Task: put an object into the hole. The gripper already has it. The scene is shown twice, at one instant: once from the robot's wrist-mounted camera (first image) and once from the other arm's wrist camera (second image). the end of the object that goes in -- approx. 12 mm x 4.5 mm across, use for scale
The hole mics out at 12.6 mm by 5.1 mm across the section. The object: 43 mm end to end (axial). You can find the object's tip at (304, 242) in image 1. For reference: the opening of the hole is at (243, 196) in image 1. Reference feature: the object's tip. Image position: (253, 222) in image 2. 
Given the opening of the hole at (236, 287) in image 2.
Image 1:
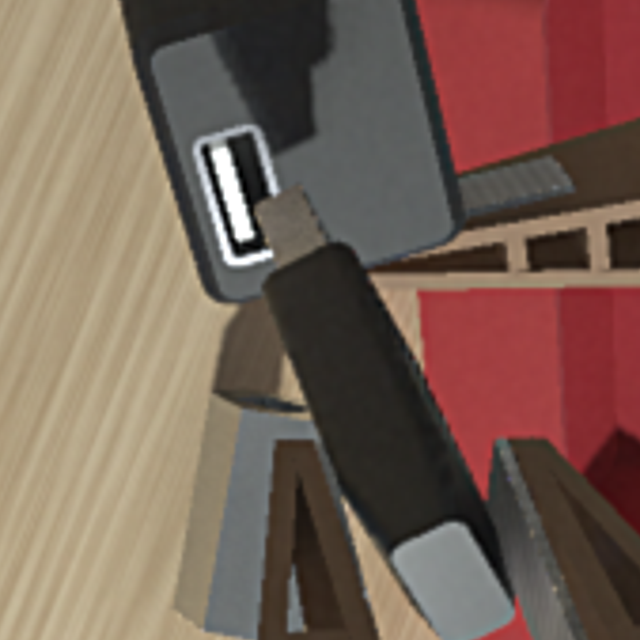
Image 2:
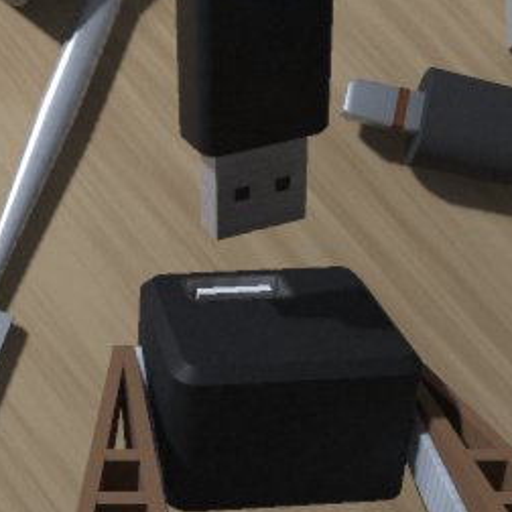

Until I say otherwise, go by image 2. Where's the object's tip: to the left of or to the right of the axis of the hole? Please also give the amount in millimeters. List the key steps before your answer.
Tip at (253, 222), hole at (236, 287)
Gap along the axis ≈ 11.2 mm
Pushed straight in, it lands at (246, 302)
Its miss has a component of 10.8 px to the right
Scale that way ≈ 7.97 px/mm
Offset = 10.8 / 7.97 = 1.4 mm
Answer: right, 1.4 mm
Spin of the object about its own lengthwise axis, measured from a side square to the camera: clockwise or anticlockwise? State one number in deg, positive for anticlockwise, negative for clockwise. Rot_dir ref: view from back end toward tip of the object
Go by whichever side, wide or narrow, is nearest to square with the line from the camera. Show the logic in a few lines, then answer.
Across its tip, its midline runs from (208, 233) to (297, 211)
Square to the camera, that would run from (203, 221) to (304, 222)
So it's rolled about 28° anticlockwise
Answer: 28
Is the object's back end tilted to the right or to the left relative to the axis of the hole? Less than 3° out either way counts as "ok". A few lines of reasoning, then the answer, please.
Tip at (253, 222)
20 mm back along its center line: (253, 69)
If it were straight, that would be at (267, 65)
The difference has a component of 13.5 px to the left
At about 8.95 px/mm, that's 13.5 / 8.95 = 1.5 mm
Its back end leans asin(1.5 / 20) = 4° that way, so its tip points to the right
Answer: left
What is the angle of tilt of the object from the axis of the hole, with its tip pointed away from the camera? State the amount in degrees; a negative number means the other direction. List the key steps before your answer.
If it were straight, the object would be seen about 65° from end-on
It's seen about 60° from end-on
Its back end leans 65 - 60 = 5° nearer to the camera, so its tip points further from the camera
Answer: 5
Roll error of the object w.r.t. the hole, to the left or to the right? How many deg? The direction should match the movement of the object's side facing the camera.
right, 12°
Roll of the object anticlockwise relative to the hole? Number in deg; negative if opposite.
12
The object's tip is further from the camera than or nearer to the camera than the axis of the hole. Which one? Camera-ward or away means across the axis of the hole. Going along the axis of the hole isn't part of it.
nearer
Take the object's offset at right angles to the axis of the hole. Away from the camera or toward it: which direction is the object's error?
Toward the camera.
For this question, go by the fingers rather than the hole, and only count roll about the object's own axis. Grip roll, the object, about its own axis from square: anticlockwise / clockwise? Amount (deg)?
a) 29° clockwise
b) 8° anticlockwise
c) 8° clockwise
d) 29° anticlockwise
d
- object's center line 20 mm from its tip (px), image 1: (366, 383)
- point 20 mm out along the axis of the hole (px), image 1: (277, 309)
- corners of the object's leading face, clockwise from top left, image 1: (251, 205), (298, 180), (355, 278), (309, 302)
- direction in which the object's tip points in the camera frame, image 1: [-0.11, -0.53, 0.84]
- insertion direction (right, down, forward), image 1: [-0.03, -0.47, 0.88]
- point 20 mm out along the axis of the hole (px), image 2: (249, 144)
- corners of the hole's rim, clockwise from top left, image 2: (184, 280), (278, 276), (289, 295), (193, 299)
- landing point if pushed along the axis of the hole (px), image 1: (283, 182)
